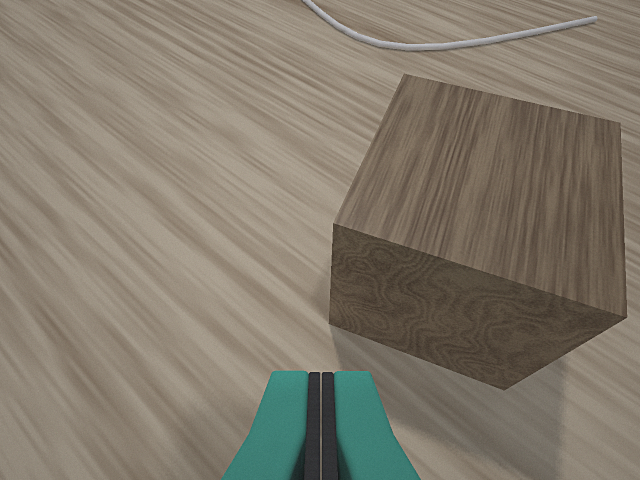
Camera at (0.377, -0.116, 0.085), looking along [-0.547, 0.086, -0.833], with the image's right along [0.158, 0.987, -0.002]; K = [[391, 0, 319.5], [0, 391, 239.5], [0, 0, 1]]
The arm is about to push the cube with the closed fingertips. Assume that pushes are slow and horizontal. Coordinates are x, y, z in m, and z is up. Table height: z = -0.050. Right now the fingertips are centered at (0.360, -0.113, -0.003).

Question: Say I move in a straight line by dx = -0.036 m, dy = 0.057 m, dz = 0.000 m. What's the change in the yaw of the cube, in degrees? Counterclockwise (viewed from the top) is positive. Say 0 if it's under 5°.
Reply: 23
